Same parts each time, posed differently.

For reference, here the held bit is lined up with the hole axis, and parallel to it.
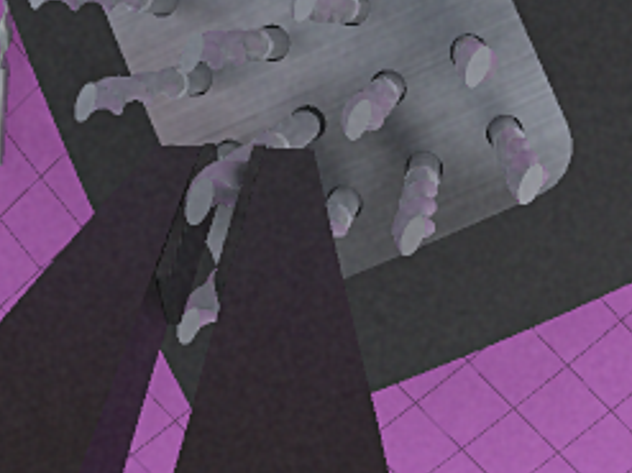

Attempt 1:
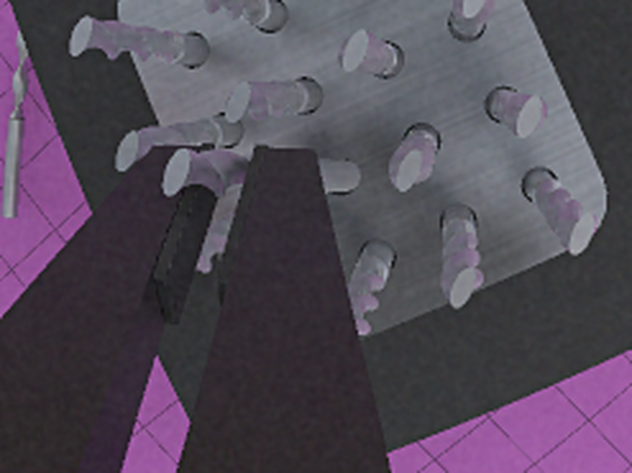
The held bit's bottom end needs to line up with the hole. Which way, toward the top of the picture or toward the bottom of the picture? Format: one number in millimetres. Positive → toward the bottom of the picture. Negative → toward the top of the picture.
+0.4

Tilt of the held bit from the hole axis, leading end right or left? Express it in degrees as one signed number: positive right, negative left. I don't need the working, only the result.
+8
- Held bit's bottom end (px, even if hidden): (345, 175)

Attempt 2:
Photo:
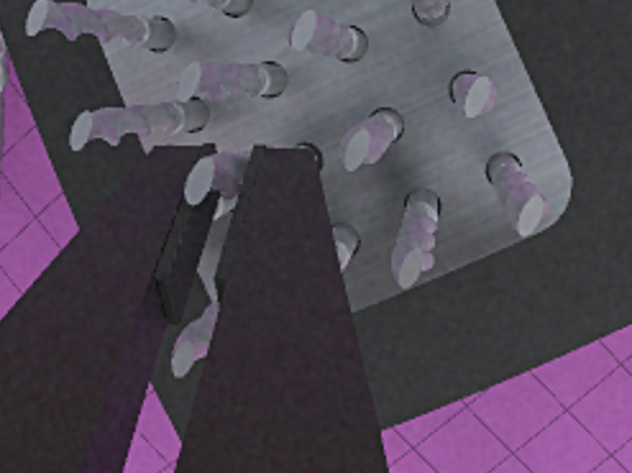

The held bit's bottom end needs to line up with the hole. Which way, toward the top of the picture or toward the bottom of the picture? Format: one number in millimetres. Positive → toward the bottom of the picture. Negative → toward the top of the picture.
+0.1

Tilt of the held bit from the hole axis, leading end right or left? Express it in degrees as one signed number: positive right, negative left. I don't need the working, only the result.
0
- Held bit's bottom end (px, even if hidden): (303, 161)

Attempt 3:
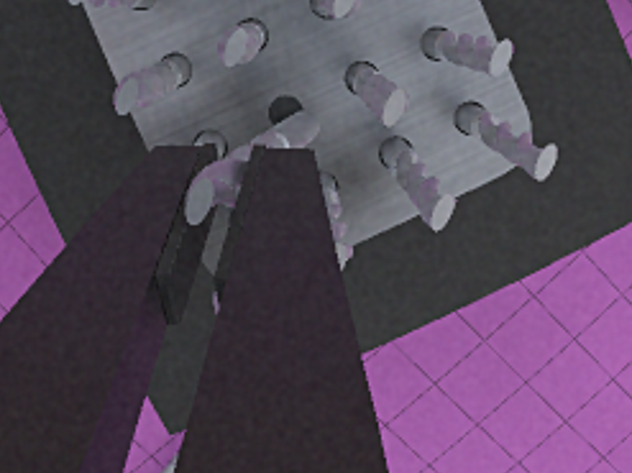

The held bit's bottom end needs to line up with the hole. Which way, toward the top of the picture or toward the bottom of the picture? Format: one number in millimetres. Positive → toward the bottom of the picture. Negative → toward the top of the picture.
-0.9

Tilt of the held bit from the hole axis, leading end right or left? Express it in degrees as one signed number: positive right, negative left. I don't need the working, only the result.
+10
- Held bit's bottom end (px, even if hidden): (304, 125)

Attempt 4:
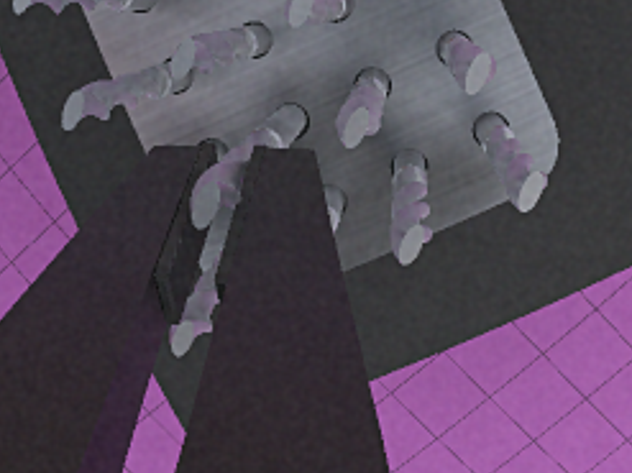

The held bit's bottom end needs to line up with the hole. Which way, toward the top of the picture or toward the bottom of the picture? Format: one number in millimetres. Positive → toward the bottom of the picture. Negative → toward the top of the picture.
+0.4

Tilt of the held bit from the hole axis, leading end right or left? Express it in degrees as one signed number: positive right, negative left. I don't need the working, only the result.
0
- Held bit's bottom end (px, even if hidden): (290, 119)

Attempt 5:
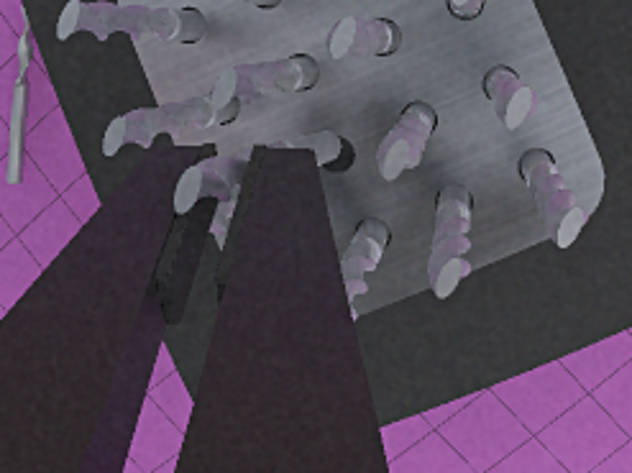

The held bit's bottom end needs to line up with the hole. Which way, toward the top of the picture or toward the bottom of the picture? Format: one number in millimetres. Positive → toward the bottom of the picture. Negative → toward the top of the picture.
+1.4

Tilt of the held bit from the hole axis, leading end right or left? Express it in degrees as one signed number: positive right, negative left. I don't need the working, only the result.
+3
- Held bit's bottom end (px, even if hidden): (326, 145)

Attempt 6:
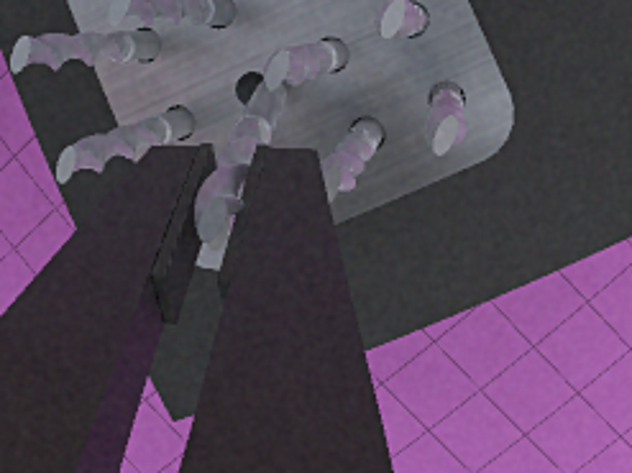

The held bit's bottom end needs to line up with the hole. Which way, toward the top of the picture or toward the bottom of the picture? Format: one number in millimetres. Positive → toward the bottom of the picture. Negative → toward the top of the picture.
-0.1

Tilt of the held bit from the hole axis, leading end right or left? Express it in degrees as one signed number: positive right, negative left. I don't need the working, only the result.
-6
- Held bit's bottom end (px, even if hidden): (271, 93)
